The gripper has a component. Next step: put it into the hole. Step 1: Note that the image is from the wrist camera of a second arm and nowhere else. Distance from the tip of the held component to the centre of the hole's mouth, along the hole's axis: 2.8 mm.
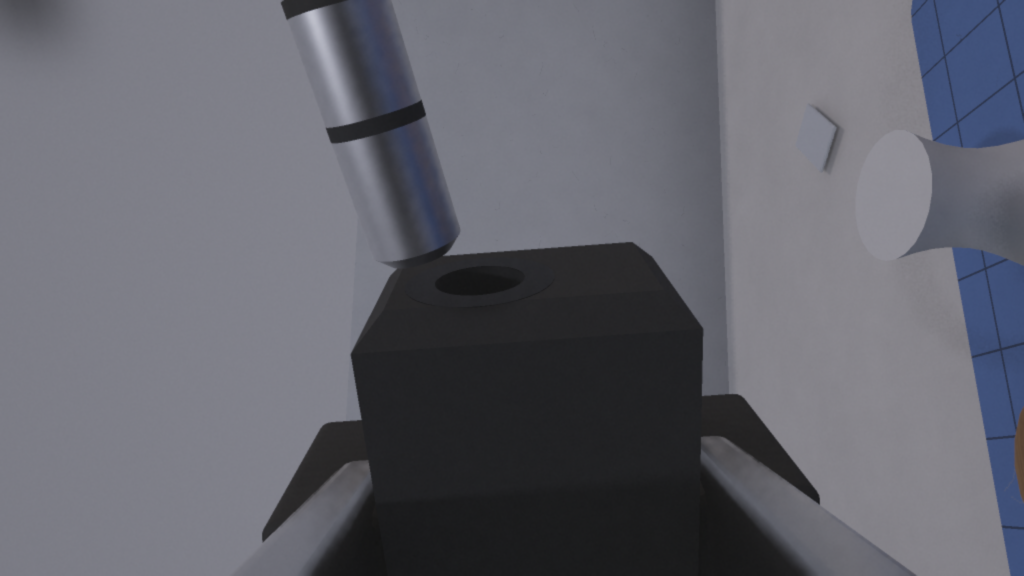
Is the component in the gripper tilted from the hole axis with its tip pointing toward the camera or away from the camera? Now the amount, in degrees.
Away, 2 degrees
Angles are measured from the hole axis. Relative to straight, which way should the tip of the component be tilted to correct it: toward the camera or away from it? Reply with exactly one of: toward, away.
toward
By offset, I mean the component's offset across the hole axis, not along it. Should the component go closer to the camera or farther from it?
Farther
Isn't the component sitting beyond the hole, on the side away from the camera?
No
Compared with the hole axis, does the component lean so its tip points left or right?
Right
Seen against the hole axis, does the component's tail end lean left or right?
Left
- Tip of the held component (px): (420, 255)
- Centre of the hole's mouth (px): (479, 280)
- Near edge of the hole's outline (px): (483, 295)
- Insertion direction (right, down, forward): [0.07, 0.94, 0.33]
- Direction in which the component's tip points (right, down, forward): [0.25, 0.90, 0.37]
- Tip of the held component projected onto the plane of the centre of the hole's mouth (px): (425, 293)
